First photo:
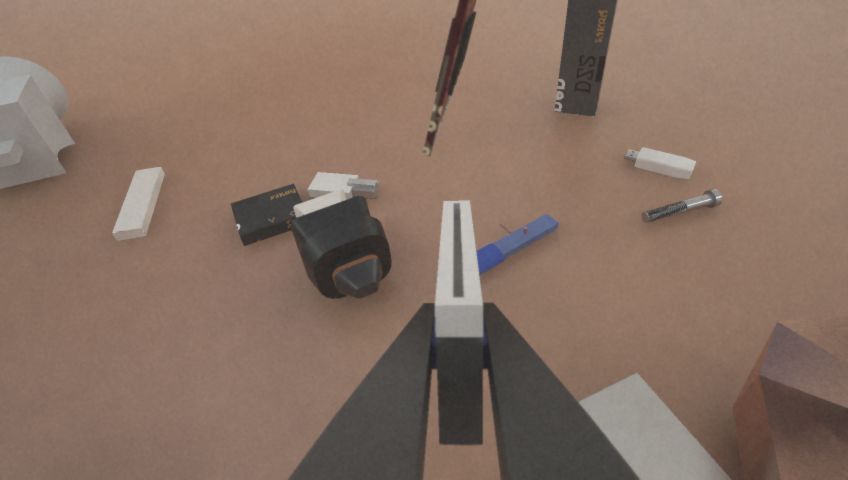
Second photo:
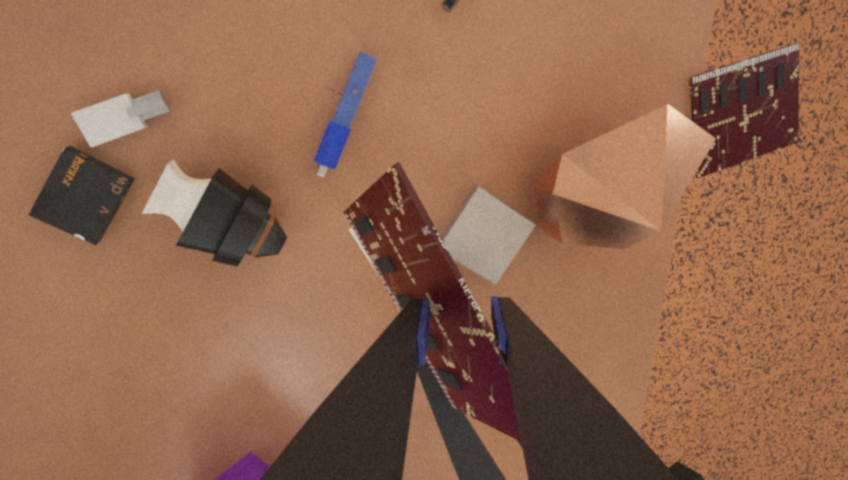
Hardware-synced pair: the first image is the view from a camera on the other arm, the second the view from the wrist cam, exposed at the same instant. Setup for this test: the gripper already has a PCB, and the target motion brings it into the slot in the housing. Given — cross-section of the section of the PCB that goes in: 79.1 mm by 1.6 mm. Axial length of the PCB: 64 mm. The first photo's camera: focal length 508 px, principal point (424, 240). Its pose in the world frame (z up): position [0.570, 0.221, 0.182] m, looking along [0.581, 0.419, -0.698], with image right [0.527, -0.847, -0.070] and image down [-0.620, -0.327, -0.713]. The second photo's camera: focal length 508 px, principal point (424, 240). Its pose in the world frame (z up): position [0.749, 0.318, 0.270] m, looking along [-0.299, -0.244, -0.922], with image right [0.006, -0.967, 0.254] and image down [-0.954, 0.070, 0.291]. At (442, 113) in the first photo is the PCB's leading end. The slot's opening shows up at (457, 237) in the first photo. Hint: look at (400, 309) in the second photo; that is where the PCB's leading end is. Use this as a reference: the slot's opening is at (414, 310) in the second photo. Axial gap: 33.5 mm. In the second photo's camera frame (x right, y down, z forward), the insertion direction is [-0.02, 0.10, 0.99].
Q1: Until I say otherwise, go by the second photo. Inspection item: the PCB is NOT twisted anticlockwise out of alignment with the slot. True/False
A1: True

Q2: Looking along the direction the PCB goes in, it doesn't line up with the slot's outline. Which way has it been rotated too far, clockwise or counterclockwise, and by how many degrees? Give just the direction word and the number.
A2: clockwise 3

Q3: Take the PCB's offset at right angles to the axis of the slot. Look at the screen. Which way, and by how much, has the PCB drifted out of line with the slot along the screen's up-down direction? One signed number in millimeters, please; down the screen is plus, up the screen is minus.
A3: -1.5 mm

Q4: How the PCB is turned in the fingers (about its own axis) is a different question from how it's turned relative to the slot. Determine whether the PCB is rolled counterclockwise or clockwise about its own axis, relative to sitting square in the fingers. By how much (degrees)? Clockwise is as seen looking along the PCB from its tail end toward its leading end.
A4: counterclockwise, 30 degrees

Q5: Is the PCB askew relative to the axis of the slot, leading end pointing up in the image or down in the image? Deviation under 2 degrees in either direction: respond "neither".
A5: neither

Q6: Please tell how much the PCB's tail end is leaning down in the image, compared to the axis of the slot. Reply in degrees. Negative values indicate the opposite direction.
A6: -1

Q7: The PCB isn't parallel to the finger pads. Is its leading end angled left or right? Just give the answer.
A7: left

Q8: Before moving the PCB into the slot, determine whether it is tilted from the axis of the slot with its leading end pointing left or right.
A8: left

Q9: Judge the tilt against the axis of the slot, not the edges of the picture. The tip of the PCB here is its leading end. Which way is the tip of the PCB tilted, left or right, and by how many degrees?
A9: Left, 18 degrees
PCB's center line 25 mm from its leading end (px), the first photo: (467, 12)
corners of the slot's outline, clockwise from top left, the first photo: (453, 204), (460, 203), (464, 295), (452, 295)
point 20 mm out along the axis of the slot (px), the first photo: (456, 166)
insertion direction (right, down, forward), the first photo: [0.04, 0.95, 0.31]
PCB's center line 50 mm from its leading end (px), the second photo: (455, 312)
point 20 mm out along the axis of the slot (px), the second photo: (414, 312)
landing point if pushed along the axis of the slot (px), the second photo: (402, 306)
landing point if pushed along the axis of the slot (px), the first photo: (445, 233)

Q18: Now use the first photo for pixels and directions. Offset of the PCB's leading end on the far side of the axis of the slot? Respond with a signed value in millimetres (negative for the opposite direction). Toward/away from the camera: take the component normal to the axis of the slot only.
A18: 4.0
